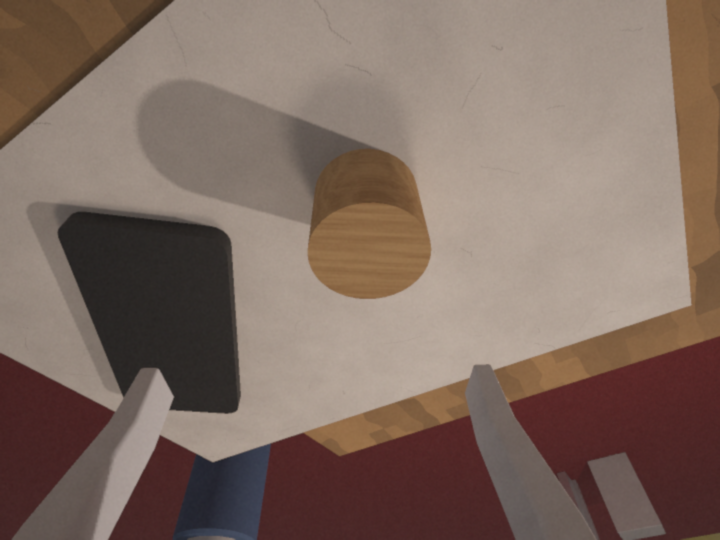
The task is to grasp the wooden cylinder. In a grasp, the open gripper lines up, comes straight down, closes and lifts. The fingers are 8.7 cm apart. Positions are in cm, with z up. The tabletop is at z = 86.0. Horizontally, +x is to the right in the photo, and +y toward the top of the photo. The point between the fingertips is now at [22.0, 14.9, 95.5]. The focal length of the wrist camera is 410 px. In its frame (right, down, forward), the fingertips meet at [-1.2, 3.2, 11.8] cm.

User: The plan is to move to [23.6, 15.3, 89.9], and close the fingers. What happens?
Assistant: It's held firmly, and lifts cleanly.

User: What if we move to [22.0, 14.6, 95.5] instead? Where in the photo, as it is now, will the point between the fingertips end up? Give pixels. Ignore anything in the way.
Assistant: [319, 386]

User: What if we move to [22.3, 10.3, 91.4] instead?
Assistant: [338, 361]

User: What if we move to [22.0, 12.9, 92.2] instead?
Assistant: [327, 336]

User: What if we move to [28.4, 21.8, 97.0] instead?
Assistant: [708, 199]

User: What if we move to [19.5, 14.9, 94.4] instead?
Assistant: [240, 353]

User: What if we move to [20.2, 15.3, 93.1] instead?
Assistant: [267, 310]

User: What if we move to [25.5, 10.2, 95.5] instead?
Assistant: [425, 453]

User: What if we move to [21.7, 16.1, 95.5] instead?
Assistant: [304, 355]
